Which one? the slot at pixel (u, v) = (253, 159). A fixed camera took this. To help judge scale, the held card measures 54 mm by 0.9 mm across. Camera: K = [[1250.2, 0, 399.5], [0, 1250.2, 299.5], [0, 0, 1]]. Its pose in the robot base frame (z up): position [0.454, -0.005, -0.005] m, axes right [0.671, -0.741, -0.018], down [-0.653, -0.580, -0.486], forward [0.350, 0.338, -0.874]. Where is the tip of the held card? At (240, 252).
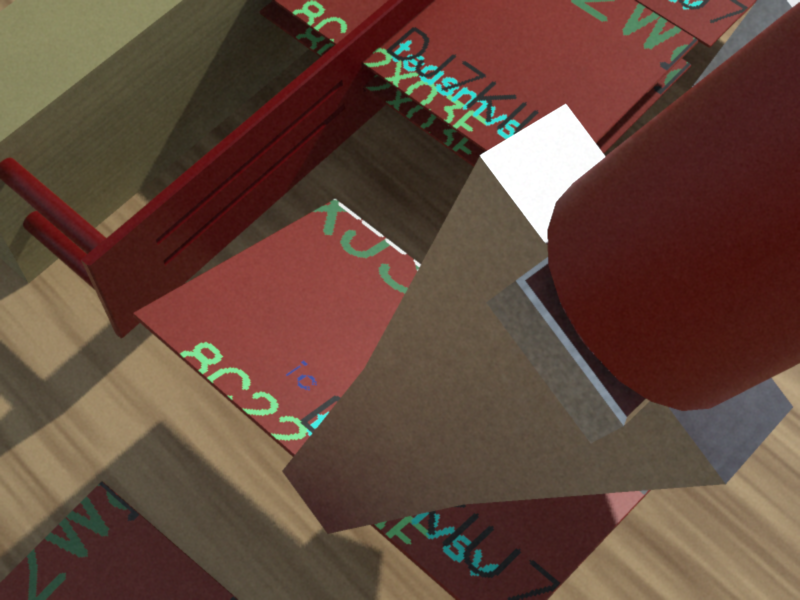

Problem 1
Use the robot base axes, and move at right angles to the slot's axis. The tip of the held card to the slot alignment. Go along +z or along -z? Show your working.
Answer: Move toward the bottom of the picture ≈ -16.2 mm, along [-0.93, 0.00, -0.36]
Move to the far side ≈ 20.2 mm, along [0.36, 0.00, -0.93]
z: -16.2 × -0.36 + 20.2 × -0.93 = -13.0 mm
Answer: -z
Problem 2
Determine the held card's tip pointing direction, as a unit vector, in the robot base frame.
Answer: [0.00, 1.00, 0.01]
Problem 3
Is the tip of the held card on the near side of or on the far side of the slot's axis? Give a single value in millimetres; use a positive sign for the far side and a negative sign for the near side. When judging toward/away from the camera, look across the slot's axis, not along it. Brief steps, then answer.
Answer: Tip at (240, 252), slot at (253, 159)
Gap along the axis ≈ 21.6 mm
Pushed straight in, it lands at (164, 190)
Its miss has a component of 50.2 px to the near side
Scale that way ≈ 2.49 px/mm
Offset = 50.2 / 2.49 = 20.2 mm
Answer: -20.2
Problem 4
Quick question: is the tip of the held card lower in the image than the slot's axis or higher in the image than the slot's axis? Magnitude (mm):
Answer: Lower, 16.2 mm
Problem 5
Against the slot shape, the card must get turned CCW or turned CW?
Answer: CCW
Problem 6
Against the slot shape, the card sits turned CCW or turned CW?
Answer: CW
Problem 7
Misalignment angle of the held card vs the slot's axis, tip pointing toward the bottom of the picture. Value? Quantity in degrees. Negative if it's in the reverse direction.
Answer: 0
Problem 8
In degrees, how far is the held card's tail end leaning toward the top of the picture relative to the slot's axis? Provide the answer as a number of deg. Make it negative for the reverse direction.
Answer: 0
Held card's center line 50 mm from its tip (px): (437, 413)
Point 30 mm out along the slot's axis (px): (356, 239)
